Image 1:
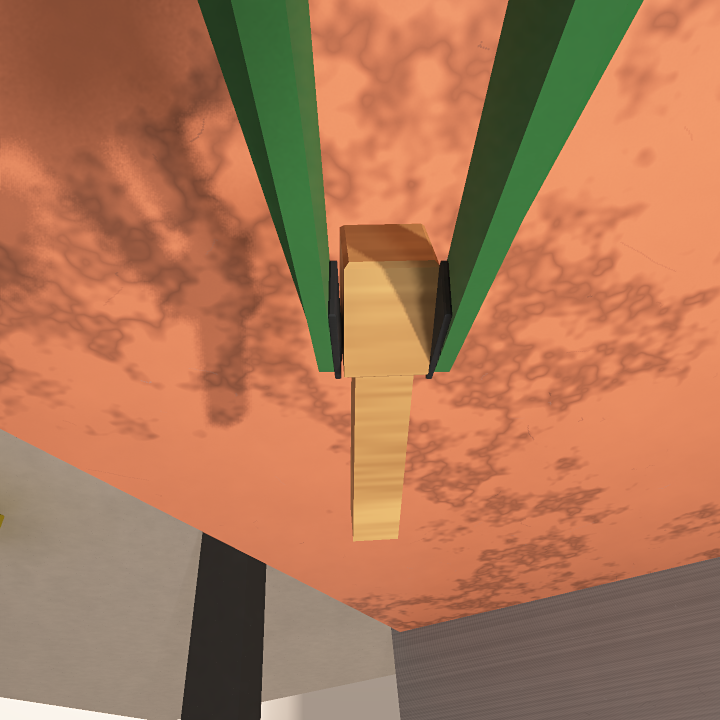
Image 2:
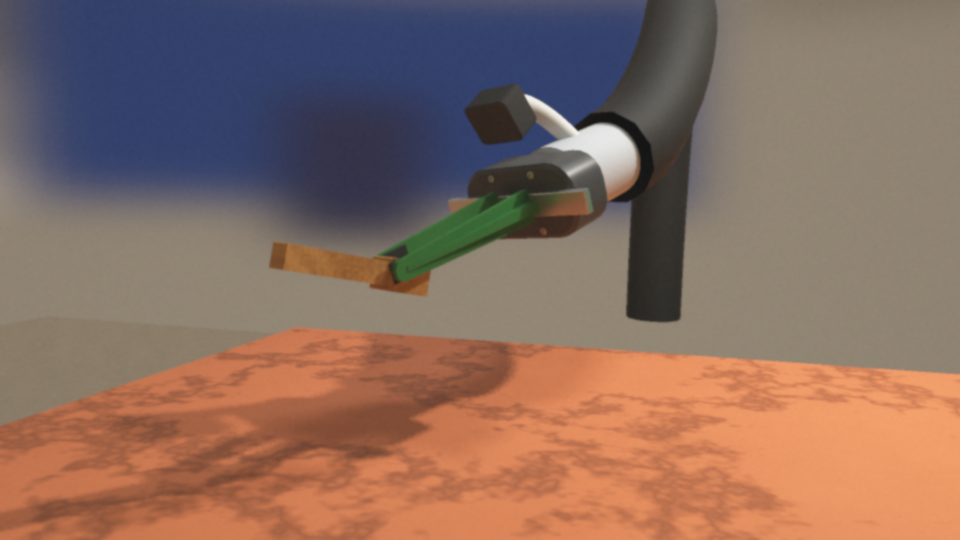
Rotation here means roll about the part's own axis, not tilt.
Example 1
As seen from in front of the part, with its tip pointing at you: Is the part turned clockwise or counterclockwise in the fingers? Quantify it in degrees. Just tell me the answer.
4 degrees clockwise

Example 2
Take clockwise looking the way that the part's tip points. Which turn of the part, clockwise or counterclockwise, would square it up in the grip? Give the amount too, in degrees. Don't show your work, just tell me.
4 degrees clockwise
